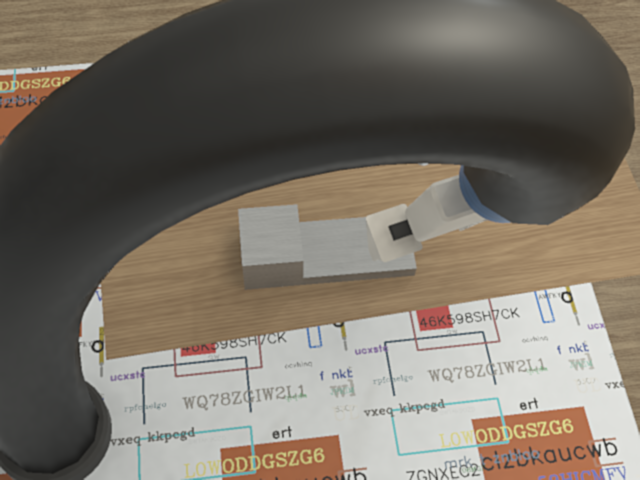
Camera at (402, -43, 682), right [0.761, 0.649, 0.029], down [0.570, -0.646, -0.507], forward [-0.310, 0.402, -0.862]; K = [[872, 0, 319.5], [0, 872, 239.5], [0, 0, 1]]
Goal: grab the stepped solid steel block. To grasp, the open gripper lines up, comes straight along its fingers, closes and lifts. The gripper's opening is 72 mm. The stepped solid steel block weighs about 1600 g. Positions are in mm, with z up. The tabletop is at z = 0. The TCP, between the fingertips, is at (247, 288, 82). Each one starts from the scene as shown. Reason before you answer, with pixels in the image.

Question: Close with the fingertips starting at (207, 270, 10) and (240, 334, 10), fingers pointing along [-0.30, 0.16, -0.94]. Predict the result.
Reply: Open fingertips: (360, 270) and (433, 244)
Their height above the table: 10 mm
Way in: a finger hits the stepped solid steel block at (361, 271).
Answer: A finger hits the stepped solid steel block on the way in.

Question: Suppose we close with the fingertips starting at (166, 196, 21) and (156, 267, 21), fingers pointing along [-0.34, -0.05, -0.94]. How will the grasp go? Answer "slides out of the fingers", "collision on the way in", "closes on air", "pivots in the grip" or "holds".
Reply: Open fingertips: (268, 294) and (314, 233)
Their height above the table: 21 mm
Way in: clear.
The fingers overlap it by 25 mm from their tips.
They meet a corner or a slope.
That's too steep for friction to hold.
Answer: slides out of the fingers
